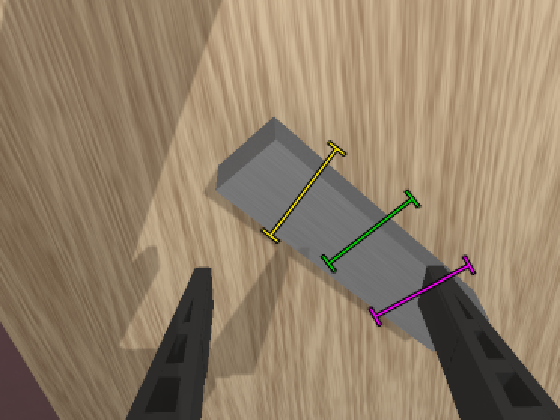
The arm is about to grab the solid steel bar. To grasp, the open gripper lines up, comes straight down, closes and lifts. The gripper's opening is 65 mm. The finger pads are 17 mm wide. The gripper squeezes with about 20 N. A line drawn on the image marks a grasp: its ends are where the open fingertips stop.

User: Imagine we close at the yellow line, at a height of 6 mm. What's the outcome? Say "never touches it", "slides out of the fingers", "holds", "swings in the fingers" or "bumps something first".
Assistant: swings in the fingers
